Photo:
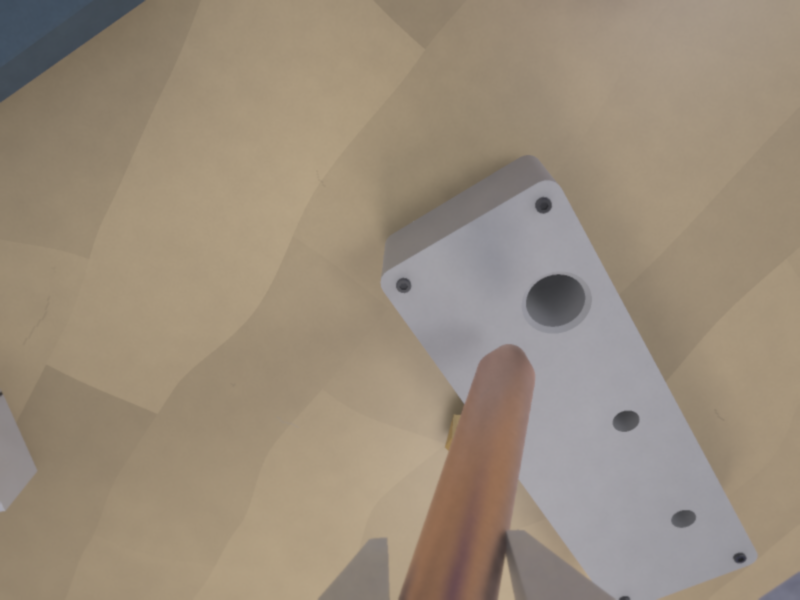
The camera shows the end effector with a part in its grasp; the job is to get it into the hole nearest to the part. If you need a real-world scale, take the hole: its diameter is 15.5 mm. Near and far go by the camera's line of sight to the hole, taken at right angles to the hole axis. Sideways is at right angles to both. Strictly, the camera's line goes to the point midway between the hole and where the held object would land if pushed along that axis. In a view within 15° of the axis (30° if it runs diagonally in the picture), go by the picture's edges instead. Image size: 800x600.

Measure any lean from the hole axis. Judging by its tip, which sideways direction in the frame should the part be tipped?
Left
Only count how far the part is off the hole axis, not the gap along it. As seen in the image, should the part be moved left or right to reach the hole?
Right
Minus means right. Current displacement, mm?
15.5 mm
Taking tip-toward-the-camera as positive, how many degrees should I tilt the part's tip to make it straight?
6.9 degrees
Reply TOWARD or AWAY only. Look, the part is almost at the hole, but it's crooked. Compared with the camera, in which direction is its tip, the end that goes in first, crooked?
AWAY
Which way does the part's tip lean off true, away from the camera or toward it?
Away
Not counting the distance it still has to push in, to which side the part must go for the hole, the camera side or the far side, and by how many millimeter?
To the camera side, 1.6 mm.
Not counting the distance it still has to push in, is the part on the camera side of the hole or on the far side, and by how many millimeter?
On the far side, 1.6 mm.
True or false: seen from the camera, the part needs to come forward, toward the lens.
True
